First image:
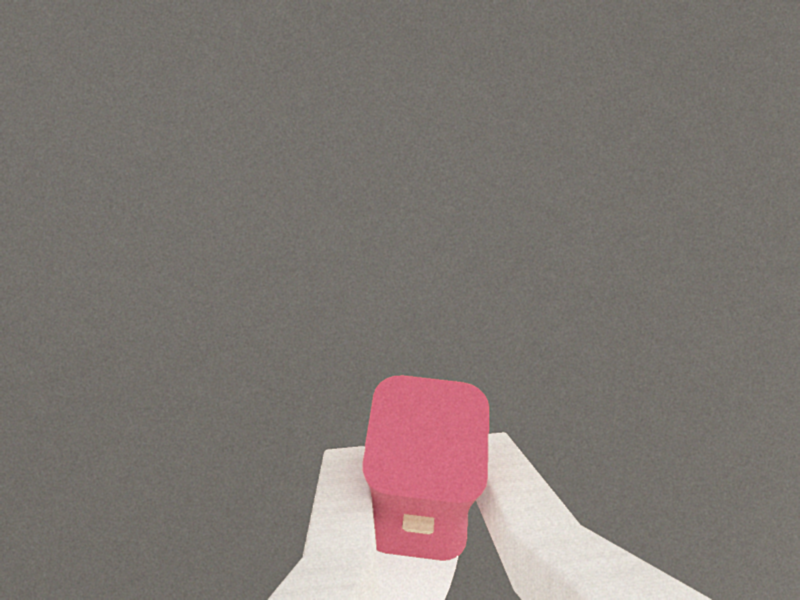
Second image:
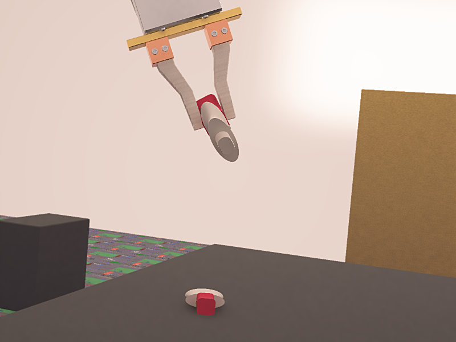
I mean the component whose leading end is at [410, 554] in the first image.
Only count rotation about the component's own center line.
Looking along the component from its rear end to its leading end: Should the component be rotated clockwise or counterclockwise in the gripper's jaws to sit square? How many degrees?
Counterclockwise, 13°
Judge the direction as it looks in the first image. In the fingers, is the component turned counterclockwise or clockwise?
Clockwise
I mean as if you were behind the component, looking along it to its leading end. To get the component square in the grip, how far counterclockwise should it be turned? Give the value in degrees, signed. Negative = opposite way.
13
